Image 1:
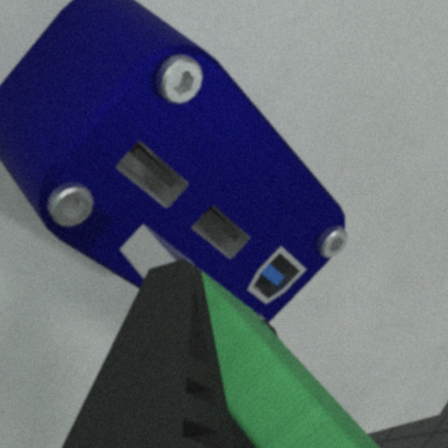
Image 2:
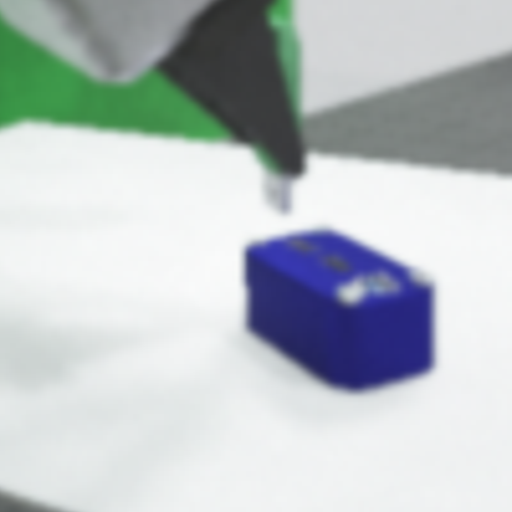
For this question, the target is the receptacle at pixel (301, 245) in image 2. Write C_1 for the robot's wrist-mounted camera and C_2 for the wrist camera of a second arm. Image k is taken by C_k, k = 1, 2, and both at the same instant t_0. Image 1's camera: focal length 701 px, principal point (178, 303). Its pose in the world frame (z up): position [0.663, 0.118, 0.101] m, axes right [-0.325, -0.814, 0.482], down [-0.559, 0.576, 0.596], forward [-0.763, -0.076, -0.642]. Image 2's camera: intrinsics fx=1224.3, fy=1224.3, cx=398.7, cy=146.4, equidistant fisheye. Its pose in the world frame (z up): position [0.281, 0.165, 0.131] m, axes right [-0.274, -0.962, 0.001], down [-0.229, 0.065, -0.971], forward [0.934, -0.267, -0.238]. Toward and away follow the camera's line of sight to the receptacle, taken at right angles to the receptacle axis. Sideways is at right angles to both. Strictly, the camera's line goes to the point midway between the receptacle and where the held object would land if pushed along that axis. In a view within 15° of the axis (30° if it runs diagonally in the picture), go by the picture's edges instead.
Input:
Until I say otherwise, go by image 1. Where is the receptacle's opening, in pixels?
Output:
(153, 176)
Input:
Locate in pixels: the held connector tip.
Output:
(156, 254)
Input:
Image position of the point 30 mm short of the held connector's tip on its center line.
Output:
(292, 414)
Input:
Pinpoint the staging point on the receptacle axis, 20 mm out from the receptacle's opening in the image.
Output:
(227, 253)
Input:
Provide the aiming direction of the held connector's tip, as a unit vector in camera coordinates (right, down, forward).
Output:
[-0.51, -0.61, 0.60]
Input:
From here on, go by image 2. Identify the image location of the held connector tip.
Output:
(277, 210)
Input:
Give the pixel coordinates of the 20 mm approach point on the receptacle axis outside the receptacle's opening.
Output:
(299, 175)
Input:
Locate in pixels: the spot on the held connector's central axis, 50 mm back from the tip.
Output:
(277, 28)
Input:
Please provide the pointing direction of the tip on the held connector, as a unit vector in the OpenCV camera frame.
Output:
[-0.03, 0.96, 0.28]
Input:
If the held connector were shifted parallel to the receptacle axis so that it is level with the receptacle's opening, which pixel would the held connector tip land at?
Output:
(278, 249)
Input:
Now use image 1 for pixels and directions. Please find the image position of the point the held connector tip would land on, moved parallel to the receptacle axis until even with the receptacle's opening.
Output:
(120, 211)
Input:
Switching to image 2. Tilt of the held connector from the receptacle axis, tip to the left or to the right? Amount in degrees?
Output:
left, 1.3 degrees
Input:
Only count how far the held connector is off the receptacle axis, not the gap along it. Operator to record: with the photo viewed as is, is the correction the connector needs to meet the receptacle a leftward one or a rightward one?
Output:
Rightward
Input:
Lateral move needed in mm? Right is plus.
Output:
6.3 mm
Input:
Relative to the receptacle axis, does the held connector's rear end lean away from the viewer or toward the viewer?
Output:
toward
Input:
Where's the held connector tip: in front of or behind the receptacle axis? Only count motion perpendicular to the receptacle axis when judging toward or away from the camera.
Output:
in front
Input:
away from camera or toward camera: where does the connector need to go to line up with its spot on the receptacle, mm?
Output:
away from camera, 3.1 mm
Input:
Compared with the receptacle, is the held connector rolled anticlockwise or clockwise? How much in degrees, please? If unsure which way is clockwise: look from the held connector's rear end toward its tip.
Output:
clockwise, 1.5 degrees
